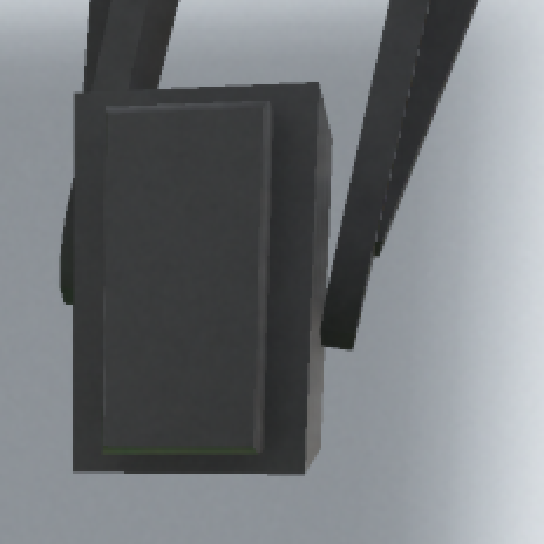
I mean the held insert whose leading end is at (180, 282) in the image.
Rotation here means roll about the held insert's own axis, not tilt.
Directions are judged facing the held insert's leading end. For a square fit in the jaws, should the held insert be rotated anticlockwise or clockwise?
clockwise

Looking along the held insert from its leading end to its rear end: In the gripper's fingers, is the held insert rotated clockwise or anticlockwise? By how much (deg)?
10° anticlockwise
